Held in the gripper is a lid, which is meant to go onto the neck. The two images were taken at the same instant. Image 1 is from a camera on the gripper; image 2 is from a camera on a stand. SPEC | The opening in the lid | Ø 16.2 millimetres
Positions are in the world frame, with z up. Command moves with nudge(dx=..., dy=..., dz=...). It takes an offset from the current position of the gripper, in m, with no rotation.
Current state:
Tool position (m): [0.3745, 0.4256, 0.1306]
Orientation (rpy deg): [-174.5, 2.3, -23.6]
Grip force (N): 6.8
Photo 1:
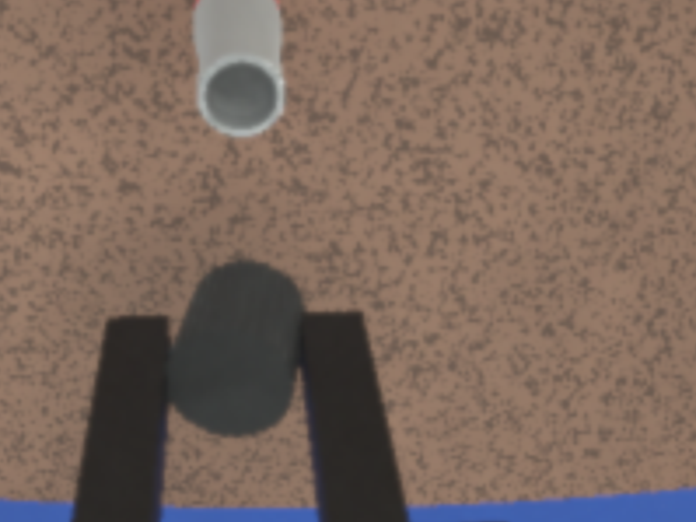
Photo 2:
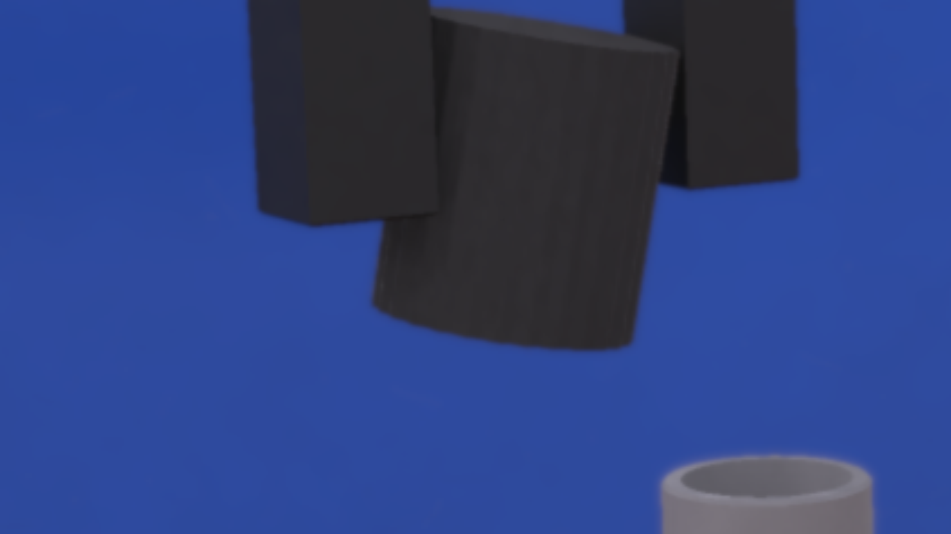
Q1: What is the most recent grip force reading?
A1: 6.8 N
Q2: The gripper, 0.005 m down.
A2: nudge(dx=0.0000, dy=0.0000, dz=-0.0050)
